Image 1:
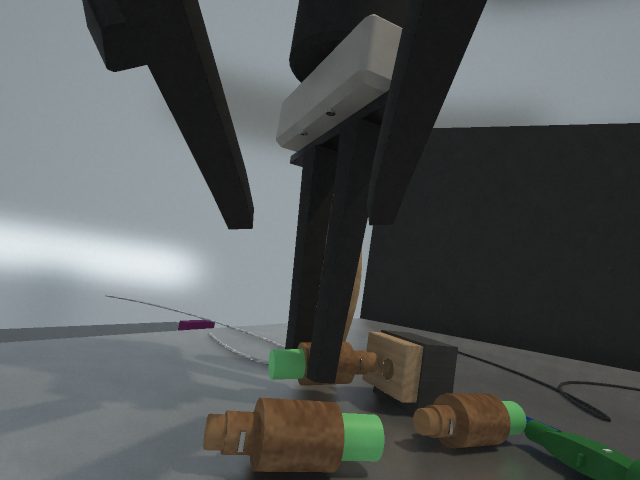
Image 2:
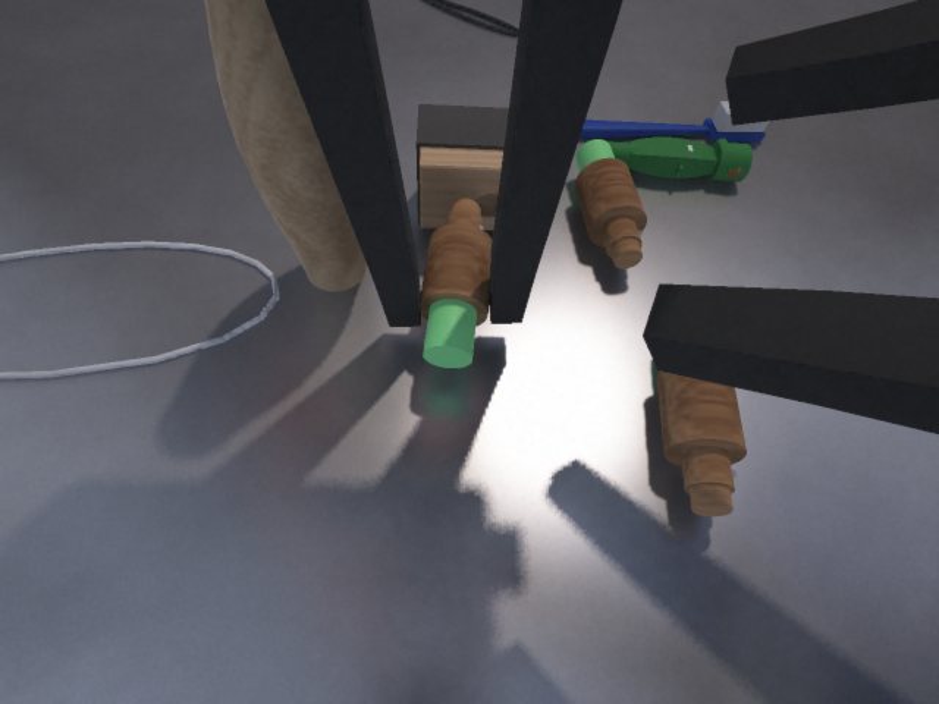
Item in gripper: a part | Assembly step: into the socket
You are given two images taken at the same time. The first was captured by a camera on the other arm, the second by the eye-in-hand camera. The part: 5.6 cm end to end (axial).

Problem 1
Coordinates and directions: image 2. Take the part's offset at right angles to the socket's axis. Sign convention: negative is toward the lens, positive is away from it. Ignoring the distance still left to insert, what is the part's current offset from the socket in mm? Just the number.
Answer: -2.4

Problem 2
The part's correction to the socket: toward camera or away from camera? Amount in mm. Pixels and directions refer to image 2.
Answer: Away from camera, 2.4 mm.

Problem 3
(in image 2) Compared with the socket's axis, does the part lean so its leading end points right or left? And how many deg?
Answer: right, 6.3 degrees

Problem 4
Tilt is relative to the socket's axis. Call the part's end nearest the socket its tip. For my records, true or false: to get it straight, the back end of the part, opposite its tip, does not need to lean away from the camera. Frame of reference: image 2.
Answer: True

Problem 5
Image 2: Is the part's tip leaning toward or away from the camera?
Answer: It's leaning toward the camera.

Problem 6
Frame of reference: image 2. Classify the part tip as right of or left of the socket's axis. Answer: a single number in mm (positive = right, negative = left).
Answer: -7.9

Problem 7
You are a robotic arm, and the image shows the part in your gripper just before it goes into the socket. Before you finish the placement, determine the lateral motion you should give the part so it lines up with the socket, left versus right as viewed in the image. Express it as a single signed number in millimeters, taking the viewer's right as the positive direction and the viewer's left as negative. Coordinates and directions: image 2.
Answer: +7.9 mm
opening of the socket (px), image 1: (387, 369)
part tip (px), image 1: (374, 362)
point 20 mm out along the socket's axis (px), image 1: (354, 367)
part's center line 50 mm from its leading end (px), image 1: (283, 364)
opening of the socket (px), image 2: (489, 205)
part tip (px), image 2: (466, 208)
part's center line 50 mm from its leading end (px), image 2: (449, 339)
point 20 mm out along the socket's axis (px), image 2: (491, 249)
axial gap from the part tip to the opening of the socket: 3.4 mm
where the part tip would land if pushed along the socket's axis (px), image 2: (466, 201)
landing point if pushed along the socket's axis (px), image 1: (379, 362)
